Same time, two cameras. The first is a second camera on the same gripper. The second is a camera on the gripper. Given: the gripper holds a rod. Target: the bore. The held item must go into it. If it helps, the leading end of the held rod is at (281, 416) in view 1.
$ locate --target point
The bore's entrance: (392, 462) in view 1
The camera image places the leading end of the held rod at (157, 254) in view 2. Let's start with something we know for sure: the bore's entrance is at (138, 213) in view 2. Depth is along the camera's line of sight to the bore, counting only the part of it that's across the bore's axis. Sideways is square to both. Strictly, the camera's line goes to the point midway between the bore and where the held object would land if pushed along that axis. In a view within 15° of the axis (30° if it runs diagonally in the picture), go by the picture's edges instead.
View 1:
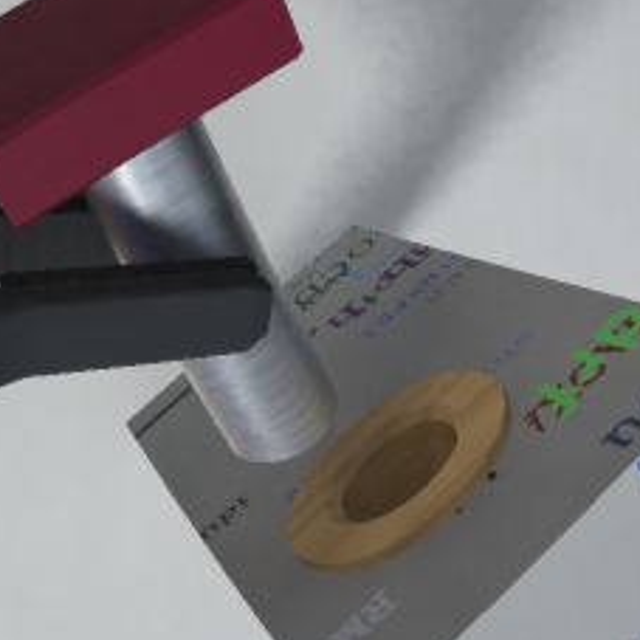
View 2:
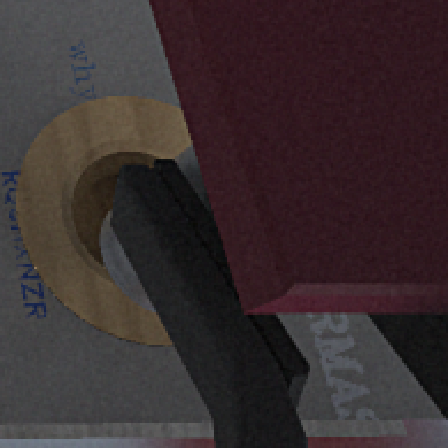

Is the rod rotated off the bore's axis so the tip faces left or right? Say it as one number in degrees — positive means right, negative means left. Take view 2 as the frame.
-19.0
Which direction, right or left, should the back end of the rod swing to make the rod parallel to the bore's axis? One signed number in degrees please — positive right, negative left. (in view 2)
-19.0
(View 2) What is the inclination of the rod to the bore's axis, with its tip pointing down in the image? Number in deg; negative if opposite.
7.2
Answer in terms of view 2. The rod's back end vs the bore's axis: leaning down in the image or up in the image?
Up
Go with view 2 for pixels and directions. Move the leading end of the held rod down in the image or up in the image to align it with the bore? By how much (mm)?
Up, 4.7 mm
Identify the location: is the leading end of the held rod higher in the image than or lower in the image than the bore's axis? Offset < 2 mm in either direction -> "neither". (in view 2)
Lower
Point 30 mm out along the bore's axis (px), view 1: (178, 194)
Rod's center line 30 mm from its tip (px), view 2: (332, 144)
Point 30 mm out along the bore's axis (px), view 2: (158, 160)
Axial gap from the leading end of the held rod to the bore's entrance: 10.1 mm
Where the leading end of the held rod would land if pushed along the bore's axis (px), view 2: (151, 264)
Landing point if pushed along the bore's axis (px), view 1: (353, 499)
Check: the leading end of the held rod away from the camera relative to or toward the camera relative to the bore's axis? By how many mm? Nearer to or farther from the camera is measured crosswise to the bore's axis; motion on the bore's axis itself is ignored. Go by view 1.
Toward, 0.5 mm
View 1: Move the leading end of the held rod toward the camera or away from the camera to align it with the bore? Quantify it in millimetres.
Away, 0.5 mm
